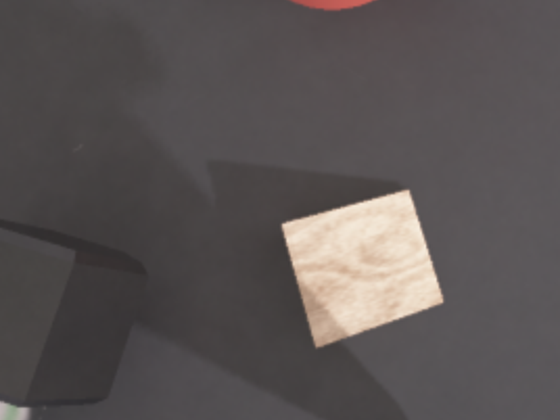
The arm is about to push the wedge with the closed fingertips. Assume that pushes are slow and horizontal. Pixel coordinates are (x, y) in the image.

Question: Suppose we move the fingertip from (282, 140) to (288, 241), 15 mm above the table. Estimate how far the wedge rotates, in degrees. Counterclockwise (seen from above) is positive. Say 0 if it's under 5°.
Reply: 16

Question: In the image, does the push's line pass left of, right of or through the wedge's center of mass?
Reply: Left of it

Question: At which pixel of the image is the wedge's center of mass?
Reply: (348, 268)

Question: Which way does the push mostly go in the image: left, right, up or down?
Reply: down
